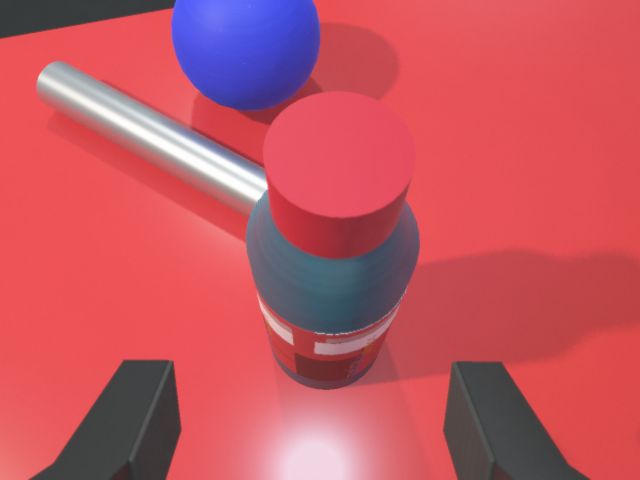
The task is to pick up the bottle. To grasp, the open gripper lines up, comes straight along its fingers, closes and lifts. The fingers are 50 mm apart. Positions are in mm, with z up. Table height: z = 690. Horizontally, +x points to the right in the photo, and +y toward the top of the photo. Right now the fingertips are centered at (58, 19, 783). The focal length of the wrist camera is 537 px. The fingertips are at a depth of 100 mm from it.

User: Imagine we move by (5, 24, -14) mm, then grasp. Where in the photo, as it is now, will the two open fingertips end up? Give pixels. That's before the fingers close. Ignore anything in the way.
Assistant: (224, 298) and (442, 299)

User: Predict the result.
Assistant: It slips out of the fingers as they lift.

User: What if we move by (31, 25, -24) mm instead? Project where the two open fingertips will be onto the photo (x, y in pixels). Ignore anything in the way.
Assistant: (338, 309) and (539, 310)

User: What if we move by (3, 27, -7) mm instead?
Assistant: (213, 273) and (440, 275)

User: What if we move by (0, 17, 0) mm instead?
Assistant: (188, 306) and (437, 308)
